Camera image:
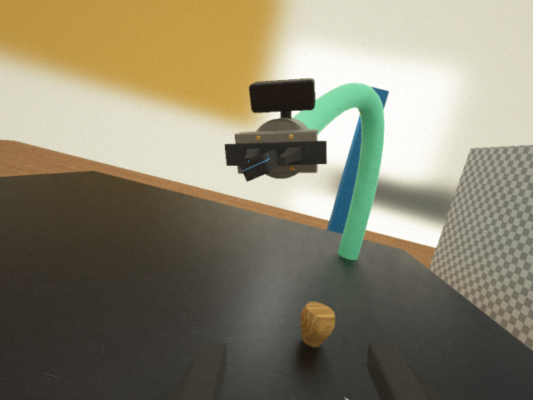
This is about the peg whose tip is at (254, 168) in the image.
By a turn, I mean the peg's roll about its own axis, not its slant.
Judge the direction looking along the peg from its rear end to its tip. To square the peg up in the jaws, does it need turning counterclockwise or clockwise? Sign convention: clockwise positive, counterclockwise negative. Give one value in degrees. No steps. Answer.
-22
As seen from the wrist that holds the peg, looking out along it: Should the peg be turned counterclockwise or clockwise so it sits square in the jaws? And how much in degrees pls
22° counterclockwise
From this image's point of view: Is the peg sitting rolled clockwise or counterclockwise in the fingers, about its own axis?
counterclockwise
